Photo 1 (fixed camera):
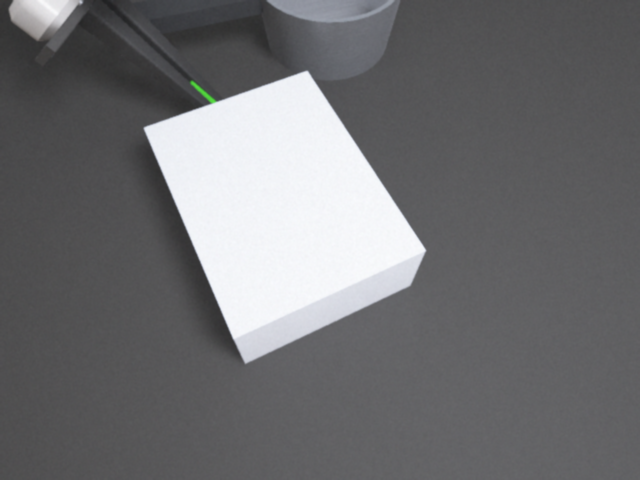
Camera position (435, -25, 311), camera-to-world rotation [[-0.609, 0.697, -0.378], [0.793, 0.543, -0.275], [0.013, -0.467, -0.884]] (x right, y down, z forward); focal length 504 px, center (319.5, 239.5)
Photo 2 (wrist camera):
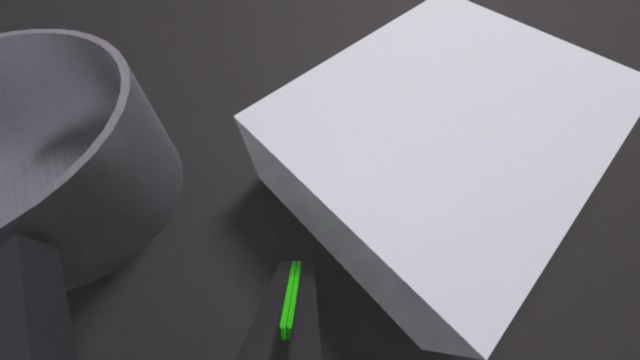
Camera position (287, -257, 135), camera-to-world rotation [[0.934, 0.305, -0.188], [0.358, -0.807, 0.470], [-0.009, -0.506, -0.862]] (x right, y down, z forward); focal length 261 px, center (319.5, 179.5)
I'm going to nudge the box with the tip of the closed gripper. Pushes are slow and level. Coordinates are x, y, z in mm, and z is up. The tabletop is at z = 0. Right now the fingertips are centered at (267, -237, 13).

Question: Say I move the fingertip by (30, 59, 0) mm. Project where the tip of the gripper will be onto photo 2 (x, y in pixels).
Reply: (391, 181)

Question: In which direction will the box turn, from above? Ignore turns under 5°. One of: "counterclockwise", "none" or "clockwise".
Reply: none

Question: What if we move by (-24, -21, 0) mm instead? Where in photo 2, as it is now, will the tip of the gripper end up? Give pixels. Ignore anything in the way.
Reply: (228, 291)
